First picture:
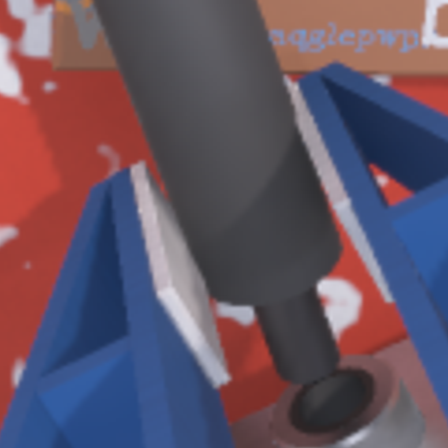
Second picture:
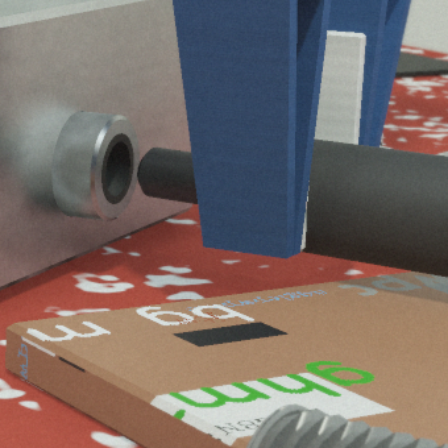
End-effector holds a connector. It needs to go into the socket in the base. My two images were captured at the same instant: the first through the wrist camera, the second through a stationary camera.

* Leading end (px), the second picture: x=147, y=171
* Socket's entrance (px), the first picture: x=331, y=400
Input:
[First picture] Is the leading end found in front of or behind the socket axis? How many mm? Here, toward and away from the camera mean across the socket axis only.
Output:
0 mm
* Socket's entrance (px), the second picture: x=117, y=168
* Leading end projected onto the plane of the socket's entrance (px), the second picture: x=118, y=167
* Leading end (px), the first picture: x=311, y=370
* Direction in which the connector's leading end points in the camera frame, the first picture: [0.37, 0.87, 0.34]
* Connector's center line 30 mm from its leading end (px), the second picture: x=394, y=208
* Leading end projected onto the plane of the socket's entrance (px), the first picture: x=330, y=401
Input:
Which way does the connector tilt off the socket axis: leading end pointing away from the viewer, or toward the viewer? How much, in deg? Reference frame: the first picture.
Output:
Away, 1.4 degrees
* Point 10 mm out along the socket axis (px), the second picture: x=200, y=178
